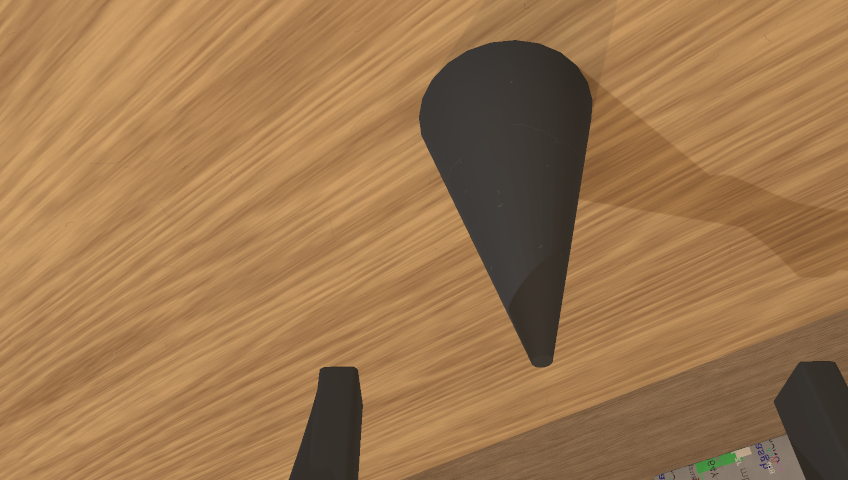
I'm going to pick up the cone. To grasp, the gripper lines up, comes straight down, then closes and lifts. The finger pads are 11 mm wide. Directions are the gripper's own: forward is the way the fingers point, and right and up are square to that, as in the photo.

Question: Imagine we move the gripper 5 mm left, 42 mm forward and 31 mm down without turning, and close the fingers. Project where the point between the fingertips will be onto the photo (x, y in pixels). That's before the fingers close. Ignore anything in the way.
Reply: [512, 313]

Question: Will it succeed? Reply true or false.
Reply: true

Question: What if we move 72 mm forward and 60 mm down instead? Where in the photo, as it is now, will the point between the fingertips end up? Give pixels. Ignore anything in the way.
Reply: [511, 297]

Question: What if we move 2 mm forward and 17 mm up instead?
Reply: [583, 321]

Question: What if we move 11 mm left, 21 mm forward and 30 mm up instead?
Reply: [516, 195]

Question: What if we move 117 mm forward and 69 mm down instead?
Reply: [498, 222]

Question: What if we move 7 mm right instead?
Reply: [607, 383]

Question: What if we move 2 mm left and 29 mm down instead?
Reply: [544, 457]
